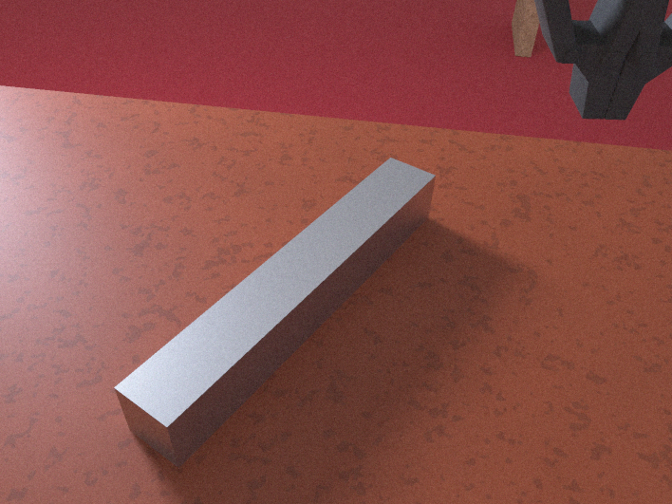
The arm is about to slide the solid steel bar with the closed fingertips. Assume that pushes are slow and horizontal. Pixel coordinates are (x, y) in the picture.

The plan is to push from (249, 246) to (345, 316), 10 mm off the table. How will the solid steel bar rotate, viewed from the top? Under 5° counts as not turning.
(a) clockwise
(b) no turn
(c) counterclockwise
a
